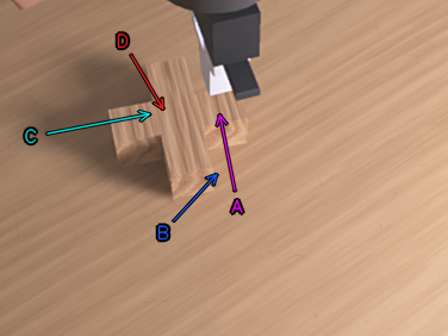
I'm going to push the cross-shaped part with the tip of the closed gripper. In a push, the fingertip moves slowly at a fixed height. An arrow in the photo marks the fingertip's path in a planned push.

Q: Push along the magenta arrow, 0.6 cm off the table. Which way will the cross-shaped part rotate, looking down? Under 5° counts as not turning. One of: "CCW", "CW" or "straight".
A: CCW

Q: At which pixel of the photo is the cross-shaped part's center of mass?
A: (179, 126)

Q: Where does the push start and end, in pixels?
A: From (234, 190) to (219, 115)
